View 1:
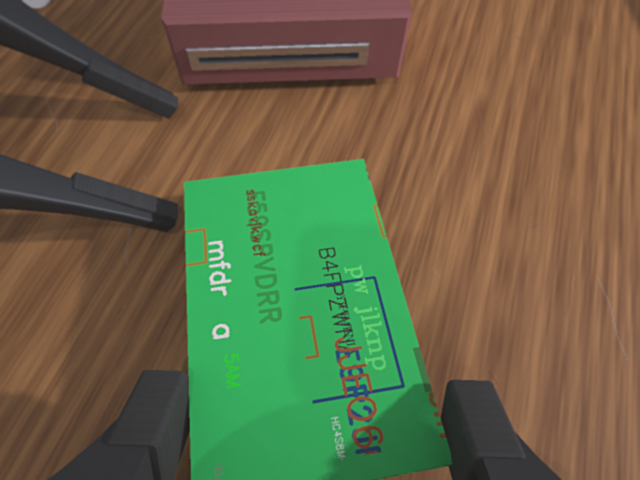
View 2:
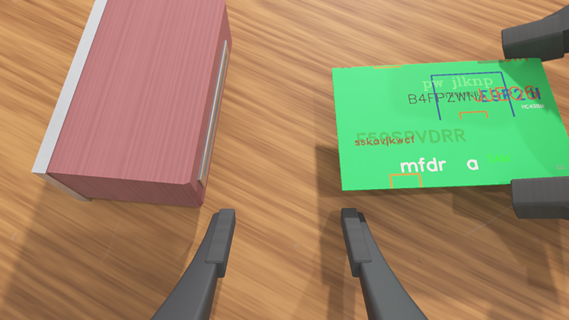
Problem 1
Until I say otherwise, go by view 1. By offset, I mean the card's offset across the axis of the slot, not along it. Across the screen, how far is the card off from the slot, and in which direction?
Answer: 1.7 mm to the left
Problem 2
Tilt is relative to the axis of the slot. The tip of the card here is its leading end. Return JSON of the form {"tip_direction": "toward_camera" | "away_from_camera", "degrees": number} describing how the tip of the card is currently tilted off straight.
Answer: {"tip_direction": "away_from_camera", "degrees": 4}
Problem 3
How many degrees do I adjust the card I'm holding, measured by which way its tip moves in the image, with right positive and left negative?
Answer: 6°
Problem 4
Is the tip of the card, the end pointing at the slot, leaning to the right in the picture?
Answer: No
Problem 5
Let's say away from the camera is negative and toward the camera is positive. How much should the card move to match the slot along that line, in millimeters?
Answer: +0.9 mm
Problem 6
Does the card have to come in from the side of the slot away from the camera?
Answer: Yes
